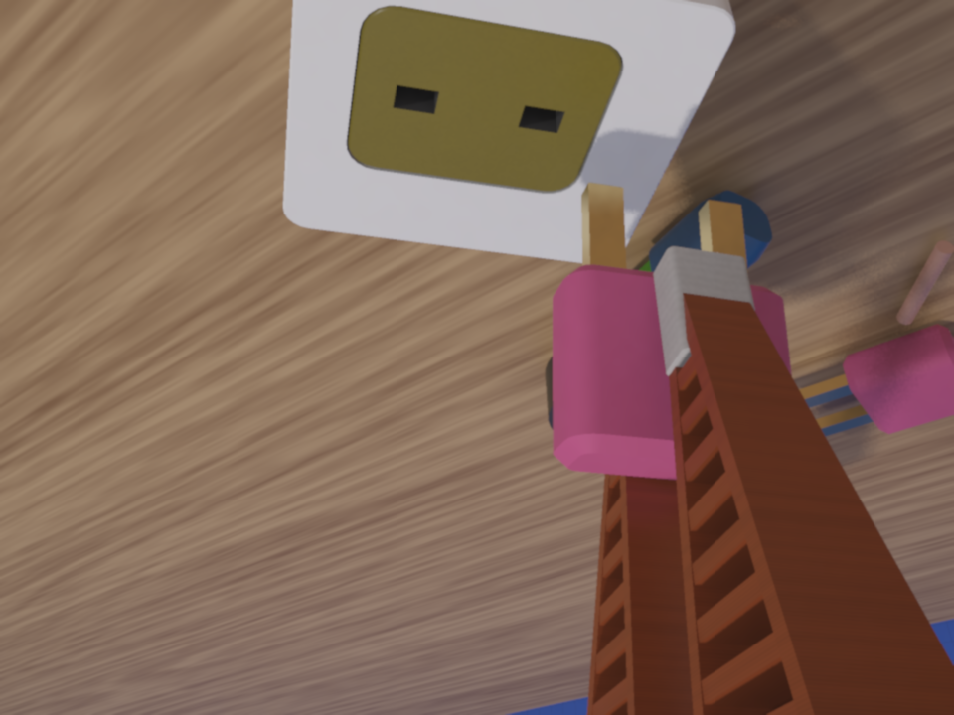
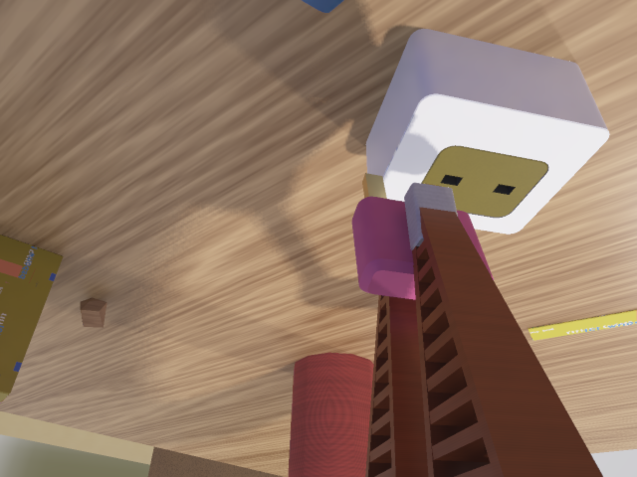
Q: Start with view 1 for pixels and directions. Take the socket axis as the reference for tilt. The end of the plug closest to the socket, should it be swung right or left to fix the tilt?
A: It should be swung left.
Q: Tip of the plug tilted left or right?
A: Right
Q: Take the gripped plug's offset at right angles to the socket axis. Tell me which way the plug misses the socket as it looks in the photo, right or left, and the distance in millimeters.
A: Right, 29.7 millimeters
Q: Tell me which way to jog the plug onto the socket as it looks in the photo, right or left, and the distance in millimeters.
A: Left, 29.7 millimeters
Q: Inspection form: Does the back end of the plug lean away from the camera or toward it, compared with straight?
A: The back end leans 11° away from the camera.
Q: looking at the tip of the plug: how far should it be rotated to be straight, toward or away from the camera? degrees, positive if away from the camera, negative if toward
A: +11°
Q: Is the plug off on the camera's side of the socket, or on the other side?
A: the other side
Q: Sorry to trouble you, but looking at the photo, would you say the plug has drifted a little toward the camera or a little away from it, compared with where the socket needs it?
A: away
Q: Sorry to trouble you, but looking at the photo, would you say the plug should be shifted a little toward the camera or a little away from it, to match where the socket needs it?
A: toward
